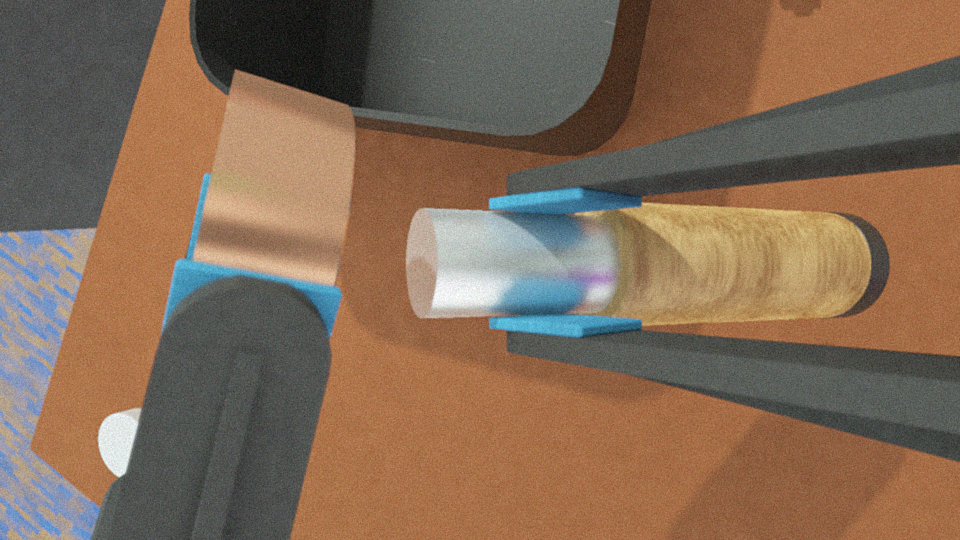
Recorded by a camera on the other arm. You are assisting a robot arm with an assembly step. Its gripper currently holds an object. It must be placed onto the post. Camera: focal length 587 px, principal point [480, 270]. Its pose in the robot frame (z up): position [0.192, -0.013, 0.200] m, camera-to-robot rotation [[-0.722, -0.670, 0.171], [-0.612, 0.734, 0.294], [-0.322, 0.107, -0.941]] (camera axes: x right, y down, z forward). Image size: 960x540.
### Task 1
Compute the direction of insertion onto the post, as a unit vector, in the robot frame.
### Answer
[-0.60, -0.45, -0.66]
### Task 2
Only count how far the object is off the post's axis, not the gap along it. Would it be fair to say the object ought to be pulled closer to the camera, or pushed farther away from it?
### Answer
pushed
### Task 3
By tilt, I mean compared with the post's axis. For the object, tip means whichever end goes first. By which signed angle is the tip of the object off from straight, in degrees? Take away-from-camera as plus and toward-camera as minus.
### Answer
+3°
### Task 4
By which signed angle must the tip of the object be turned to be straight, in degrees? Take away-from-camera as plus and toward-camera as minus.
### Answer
-3°
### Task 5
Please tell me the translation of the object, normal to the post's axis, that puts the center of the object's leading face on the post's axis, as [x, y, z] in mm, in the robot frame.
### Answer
[3.1, 6.4, -7.3]
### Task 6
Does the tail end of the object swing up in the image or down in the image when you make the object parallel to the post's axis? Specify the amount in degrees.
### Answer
down, 11°
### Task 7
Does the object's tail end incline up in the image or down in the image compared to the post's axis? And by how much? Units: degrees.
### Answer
up, 11°
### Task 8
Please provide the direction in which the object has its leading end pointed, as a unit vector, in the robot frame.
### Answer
[-0.69, -0.28, -0.66]
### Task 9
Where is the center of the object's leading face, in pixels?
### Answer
[311, 251]
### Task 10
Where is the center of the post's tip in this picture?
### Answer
[420, 263]
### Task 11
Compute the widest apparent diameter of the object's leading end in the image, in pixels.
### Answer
302 px
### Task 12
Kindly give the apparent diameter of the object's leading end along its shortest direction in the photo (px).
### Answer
51 px
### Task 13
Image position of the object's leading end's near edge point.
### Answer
[343, 252]
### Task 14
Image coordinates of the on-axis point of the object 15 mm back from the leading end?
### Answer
[220, 233]
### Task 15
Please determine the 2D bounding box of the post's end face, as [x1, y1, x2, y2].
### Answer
[406, 208, 437, 318]
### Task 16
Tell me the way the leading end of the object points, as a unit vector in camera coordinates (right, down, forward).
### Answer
[0.88, 0.19, 0.43]
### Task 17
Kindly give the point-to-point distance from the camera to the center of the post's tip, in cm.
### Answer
12.3 cm
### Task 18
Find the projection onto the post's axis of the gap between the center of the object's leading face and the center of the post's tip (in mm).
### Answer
23.2 mm
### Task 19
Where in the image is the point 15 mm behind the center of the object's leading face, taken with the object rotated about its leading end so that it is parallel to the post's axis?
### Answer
[219, 250]
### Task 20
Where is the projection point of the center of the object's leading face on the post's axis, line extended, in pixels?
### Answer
[305, 262]
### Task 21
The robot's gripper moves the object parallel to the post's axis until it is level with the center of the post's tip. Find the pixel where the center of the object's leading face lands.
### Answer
[435, 253]
